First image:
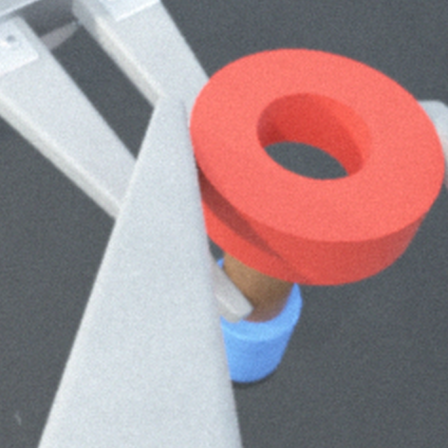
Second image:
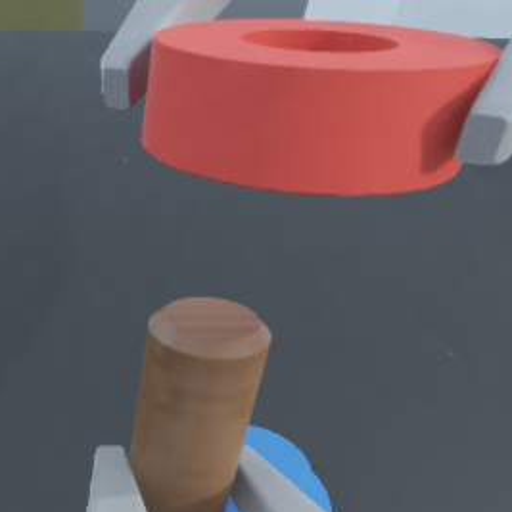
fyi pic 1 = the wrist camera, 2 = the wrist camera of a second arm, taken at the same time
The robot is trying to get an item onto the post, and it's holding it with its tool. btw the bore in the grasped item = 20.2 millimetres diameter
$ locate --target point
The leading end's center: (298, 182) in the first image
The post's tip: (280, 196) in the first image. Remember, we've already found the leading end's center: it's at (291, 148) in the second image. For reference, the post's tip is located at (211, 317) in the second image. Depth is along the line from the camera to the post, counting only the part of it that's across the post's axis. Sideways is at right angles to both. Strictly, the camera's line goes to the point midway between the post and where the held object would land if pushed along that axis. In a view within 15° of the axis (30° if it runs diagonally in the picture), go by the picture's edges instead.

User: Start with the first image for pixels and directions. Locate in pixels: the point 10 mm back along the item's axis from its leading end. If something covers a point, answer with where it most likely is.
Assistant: (309, 148)

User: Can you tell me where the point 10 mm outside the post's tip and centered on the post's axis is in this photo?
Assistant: (289, 169)

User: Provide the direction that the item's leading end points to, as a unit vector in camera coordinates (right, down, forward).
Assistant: [0.00, 0.68, 0.73]

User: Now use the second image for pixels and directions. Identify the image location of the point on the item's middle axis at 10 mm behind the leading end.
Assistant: (310, 72)

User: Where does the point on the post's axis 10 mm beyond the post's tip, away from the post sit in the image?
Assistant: (223, 255)

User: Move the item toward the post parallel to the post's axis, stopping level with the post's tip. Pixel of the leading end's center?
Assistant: (257, 292)

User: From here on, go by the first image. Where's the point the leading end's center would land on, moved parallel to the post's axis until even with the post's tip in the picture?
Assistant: (278, 246)

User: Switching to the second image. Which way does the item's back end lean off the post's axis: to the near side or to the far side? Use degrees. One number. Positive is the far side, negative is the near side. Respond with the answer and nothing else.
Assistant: 0

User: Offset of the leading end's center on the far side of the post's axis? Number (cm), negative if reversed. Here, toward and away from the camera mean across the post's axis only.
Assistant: 1.18

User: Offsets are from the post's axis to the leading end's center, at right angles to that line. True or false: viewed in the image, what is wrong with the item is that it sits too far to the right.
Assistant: True

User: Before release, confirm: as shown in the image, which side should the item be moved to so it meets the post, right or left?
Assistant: Left
